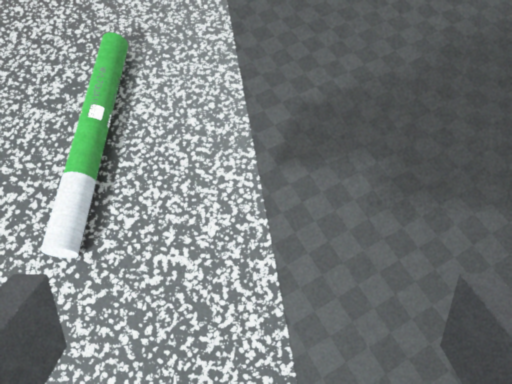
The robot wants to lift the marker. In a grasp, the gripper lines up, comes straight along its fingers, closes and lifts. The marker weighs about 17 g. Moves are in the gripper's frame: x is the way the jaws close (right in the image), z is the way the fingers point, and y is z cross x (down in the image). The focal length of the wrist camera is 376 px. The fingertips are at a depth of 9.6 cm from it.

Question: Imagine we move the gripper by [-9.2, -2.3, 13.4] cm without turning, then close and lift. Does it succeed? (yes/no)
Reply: yes
